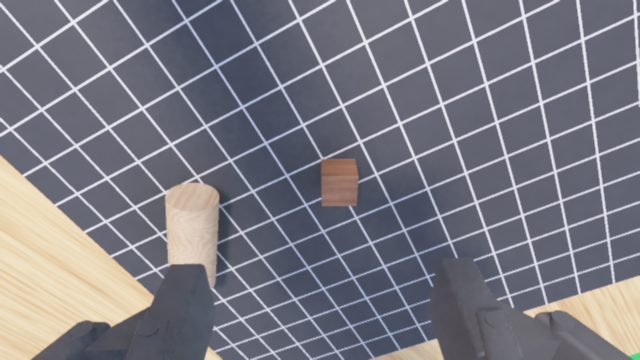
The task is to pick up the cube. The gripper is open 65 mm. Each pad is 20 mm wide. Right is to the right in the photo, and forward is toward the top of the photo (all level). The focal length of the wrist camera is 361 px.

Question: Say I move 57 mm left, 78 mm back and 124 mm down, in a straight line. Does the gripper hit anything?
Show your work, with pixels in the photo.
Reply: Path of the gripper's tip: (321, 288) to (237, 231)
Height above the table: 122 mm to -1 mm
After 118 mm, a finger hits the wooden rod at (185, 225).
Answer: Yes.

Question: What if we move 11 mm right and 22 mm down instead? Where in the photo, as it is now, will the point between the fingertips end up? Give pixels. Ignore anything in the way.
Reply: (352, 238)

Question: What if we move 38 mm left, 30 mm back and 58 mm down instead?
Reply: (238, 240)
